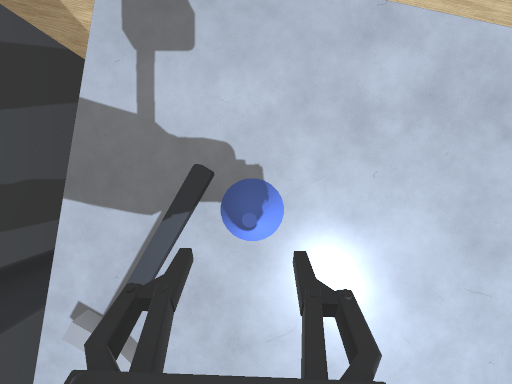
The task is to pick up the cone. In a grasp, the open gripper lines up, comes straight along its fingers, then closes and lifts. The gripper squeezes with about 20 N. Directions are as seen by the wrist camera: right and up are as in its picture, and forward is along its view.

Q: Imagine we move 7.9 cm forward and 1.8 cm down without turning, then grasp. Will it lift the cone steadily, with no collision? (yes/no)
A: no

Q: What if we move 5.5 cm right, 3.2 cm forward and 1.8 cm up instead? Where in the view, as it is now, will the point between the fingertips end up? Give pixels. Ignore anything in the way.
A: (320, 219)

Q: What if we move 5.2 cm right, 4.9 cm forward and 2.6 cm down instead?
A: (311, 270)
